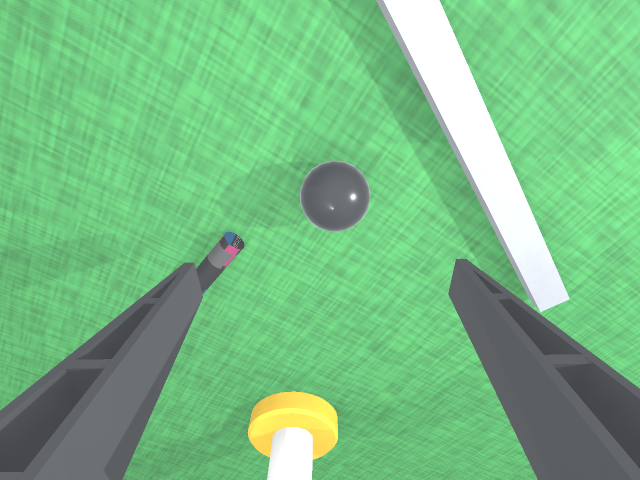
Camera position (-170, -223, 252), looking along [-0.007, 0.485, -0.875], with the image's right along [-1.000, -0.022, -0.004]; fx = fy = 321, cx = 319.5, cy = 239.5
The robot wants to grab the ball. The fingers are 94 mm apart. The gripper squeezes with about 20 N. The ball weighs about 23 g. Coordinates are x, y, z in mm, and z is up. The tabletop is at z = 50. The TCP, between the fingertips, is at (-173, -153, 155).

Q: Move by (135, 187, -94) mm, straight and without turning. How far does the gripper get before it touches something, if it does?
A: All the way

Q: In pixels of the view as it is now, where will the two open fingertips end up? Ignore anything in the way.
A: (117, 382) and (220, 381)

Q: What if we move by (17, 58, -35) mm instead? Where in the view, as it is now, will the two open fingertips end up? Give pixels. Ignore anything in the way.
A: (206, 327) and (375, 325)

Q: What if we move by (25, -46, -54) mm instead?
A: (166, 125) and (375, 121)

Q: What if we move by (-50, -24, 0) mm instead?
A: (335, 226) and (616, 222)
